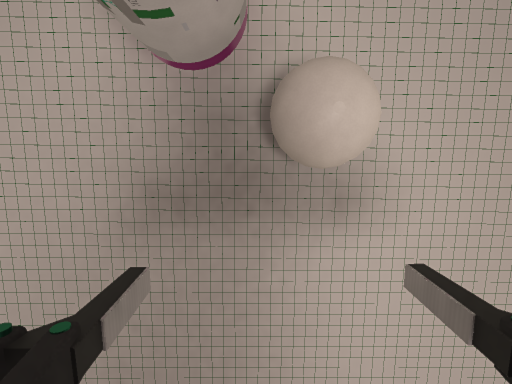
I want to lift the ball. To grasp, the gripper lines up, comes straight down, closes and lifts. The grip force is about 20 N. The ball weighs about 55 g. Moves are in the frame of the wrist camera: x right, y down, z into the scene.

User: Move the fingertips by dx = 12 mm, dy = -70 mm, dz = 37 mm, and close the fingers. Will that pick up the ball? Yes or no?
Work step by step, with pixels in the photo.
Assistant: Open fingertips: (197, 129) and (390, 128)
Their height above the table: 24 mm
Way in: clear.
The fingers overlap it by 32 mm from their tips.
Width at the pads: 54 mm
Once gripped, the pads press on it about 10° from head-on.
Weight: about 55 g
Center of mass: (323, 115), 7 mm horizontally from the middle of where it's gripped
The pads can hold that.
Answer: Yes

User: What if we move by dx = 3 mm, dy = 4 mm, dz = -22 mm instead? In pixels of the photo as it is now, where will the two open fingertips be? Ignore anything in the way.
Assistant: (132, 311) and (447, 307)

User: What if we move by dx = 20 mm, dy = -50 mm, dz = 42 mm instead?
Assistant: (214, 166) and (400, 165)

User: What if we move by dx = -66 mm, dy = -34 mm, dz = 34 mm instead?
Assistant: (51, 193) and (248, 192)

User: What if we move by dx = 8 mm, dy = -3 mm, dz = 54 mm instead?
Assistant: (196, 245) and (369, 243)

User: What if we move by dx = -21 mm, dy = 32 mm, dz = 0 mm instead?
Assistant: (99, 356) and (353, 352)
